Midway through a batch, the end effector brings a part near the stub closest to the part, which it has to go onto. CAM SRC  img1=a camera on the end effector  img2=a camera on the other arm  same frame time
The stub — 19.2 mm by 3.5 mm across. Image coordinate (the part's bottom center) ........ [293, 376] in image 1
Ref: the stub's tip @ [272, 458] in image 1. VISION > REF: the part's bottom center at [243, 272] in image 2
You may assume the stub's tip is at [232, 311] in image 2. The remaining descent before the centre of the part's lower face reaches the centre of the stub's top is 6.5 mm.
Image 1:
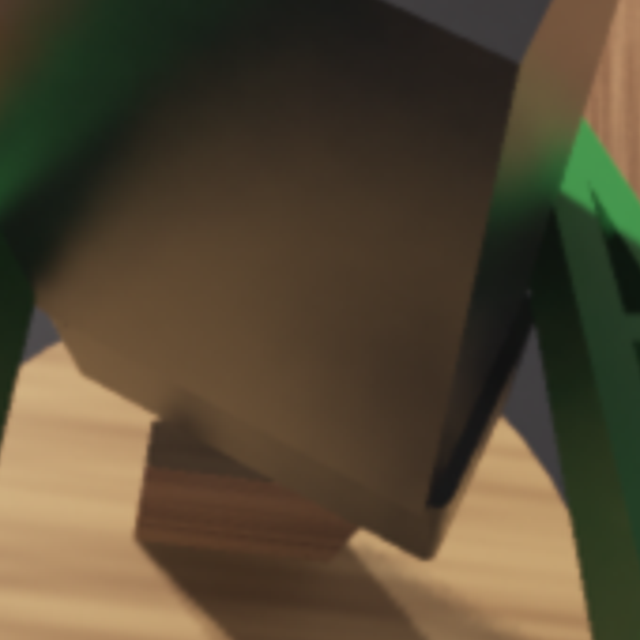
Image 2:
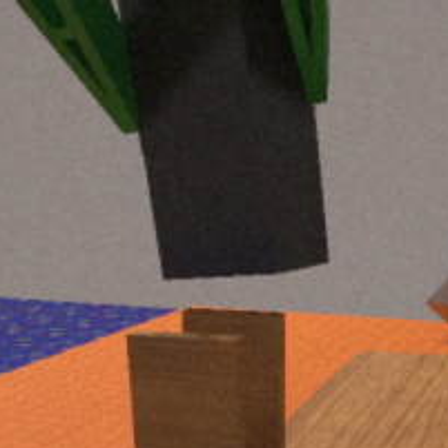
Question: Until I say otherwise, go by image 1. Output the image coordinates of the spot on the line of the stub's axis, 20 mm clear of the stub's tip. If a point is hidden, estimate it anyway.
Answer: [297, 409]
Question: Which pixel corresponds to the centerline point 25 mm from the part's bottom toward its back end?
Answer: [283, 284]
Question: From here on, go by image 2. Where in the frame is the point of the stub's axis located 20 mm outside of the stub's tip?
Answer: [229, 196]
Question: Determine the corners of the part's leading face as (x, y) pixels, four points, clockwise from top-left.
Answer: [160, 280], [213, 270], [332, 262], [280, 274]
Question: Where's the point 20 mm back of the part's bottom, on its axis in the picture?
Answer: [229, 156]
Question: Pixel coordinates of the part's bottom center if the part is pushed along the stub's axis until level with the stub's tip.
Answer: [244, 307]
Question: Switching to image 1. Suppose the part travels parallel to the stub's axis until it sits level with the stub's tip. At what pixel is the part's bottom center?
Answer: [285, 393]
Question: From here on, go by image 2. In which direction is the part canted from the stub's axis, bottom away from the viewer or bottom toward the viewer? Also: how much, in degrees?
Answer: 4 degrees toward
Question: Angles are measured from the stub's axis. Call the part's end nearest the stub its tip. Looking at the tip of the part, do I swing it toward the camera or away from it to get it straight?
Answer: Away
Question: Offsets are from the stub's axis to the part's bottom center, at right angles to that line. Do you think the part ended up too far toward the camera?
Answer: No
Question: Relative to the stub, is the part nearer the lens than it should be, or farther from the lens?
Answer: Farther
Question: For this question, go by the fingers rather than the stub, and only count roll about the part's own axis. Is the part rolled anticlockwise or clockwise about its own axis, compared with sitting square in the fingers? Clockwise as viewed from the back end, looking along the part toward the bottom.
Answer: Clockwise
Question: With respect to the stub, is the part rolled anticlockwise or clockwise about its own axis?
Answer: Clockwise
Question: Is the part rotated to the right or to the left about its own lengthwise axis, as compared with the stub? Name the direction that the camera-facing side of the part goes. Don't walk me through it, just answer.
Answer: Left
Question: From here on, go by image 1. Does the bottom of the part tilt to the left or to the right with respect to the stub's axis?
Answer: Right
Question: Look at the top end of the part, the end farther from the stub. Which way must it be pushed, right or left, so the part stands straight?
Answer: Right
